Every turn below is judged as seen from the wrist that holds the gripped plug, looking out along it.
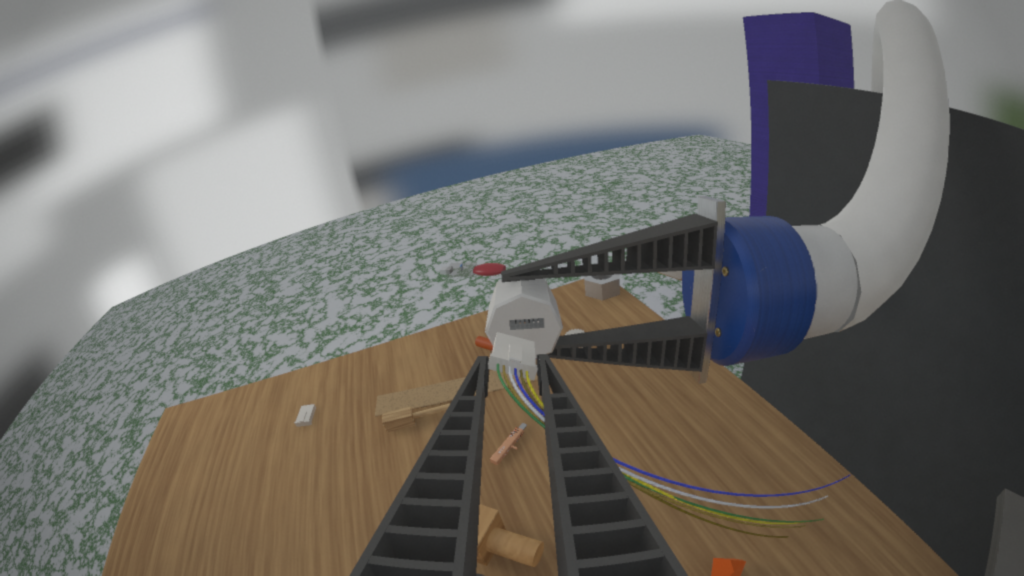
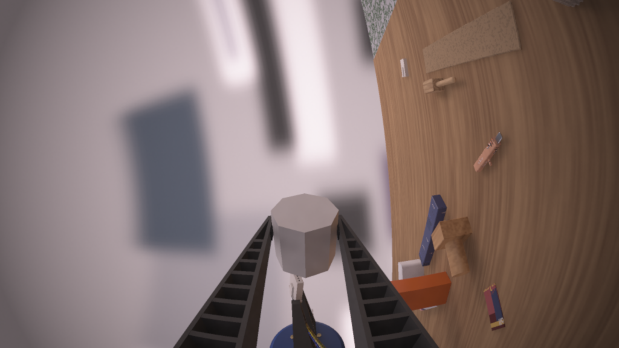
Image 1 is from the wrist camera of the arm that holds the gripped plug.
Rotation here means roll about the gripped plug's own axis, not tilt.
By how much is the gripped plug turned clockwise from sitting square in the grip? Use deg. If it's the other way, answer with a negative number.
17
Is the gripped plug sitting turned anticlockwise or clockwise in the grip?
clockwise
